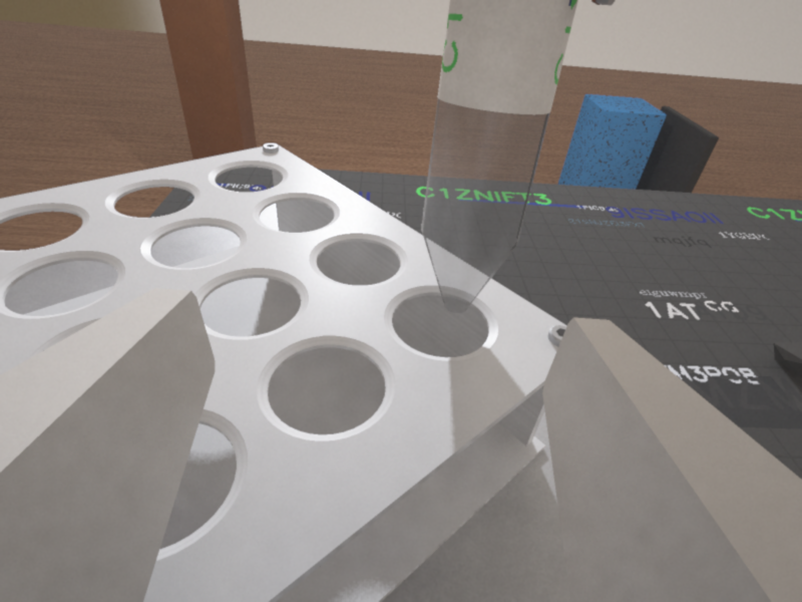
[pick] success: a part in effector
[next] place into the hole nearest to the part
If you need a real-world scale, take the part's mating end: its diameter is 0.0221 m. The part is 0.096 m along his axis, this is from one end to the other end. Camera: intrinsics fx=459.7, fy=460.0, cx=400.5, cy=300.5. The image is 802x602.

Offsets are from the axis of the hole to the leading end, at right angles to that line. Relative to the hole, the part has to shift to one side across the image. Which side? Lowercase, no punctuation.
left
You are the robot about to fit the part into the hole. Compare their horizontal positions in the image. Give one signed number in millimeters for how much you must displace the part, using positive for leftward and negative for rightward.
+3 mm
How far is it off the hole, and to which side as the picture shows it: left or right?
3 mm to the right
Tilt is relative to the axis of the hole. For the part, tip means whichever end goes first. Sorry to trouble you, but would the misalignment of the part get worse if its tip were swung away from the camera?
No
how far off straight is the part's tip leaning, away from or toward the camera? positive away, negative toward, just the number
-8°
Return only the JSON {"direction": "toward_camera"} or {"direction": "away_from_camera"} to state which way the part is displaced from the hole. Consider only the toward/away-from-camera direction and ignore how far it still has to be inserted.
{"direction": "away_from_camera"}
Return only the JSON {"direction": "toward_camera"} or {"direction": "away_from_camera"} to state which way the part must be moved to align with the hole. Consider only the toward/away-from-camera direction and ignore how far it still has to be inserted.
{"direction": "toward_camera"}
